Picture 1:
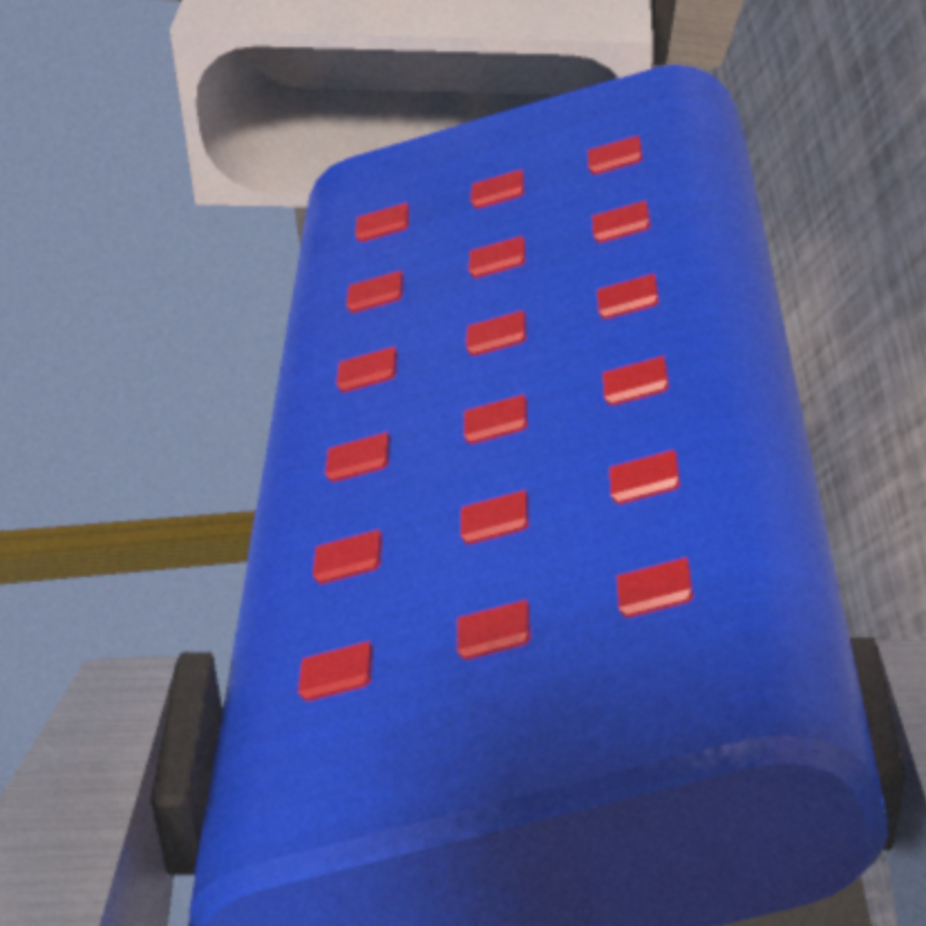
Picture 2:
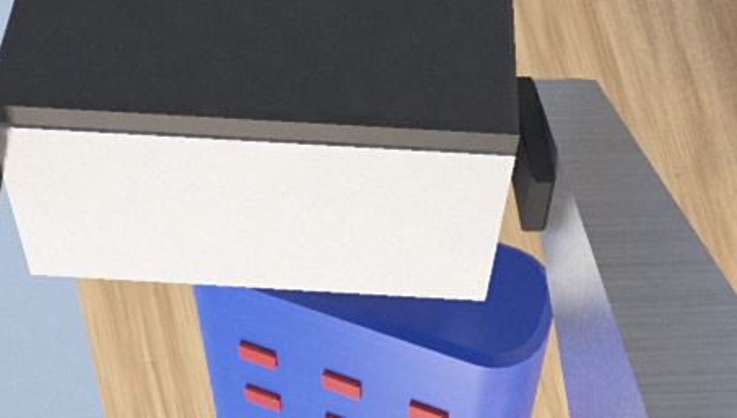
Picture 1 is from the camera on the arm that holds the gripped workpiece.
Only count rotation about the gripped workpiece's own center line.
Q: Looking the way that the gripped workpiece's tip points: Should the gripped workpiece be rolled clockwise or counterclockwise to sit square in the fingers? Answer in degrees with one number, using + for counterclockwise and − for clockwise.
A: -18.3
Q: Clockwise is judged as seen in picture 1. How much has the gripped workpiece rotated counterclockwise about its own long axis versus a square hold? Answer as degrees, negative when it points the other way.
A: 18.3
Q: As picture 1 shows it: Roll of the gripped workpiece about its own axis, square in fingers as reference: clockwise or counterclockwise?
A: Counterclockwise
